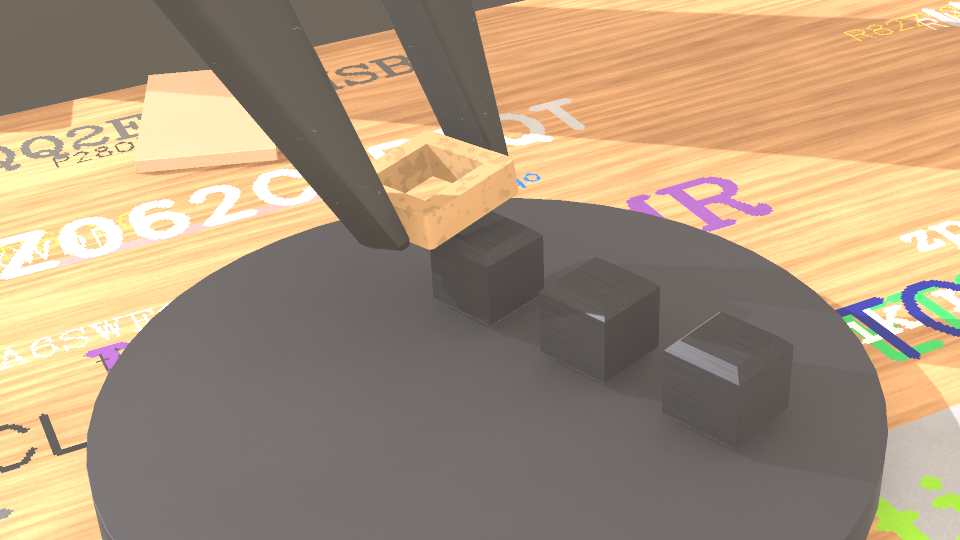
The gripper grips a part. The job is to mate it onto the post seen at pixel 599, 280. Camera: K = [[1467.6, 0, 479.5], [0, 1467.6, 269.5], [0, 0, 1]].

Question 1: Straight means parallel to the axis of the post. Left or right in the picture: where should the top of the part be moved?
Right

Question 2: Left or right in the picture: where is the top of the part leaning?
Left

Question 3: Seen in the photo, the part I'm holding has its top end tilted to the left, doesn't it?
Yes

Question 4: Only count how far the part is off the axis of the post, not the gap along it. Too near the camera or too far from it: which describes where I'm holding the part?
Too far from it.

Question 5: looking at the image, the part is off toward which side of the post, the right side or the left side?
the left side
